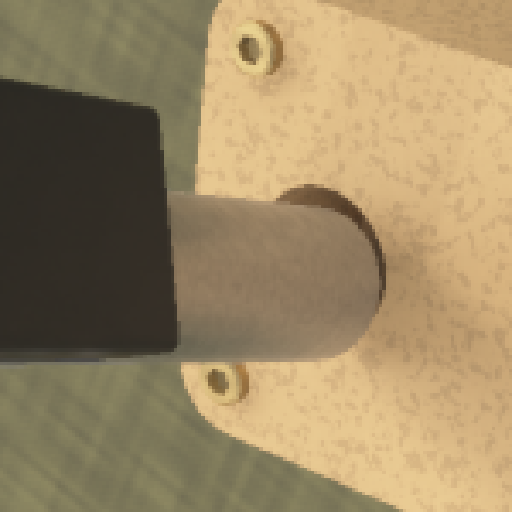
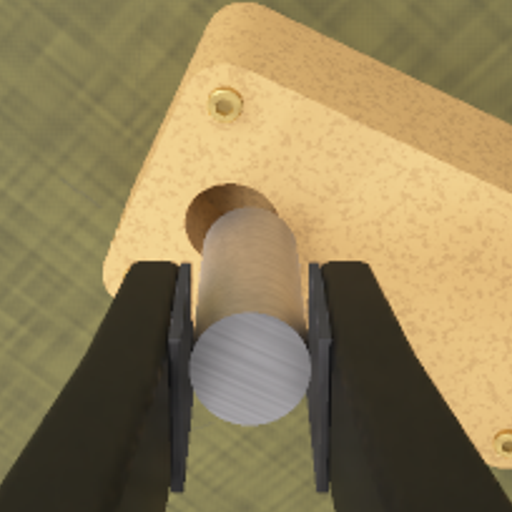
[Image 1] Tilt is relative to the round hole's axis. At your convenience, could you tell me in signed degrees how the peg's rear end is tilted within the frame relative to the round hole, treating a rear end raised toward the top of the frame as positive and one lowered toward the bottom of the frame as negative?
+13°
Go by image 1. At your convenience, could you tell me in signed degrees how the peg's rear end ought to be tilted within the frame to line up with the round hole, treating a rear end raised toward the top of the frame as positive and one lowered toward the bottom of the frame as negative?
-13°
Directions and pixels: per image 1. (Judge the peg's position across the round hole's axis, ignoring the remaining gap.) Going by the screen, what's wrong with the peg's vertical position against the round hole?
It's low
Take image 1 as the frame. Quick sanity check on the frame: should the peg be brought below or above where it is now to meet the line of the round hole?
Above
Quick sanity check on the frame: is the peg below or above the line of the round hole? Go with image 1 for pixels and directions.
Below
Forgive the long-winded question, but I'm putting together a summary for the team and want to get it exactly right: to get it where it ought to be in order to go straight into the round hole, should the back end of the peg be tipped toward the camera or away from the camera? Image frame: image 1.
Away
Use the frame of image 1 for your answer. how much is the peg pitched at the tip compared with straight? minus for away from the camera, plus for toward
-9°
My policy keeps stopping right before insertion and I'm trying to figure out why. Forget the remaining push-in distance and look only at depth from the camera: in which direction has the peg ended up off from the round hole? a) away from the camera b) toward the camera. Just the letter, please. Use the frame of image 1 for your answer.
b
